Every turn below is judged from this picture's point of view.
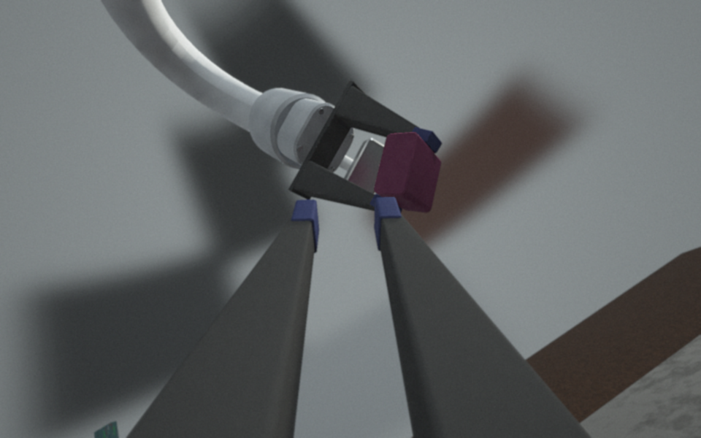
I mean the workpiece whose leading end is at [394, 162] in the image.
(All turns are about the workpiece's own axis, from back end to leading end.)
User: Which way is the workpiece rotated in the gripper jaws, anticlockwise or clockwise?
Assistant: Anticlockwise
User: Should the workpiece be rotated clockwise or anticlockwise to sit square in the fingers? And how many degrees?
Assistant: 19.2° clockwise
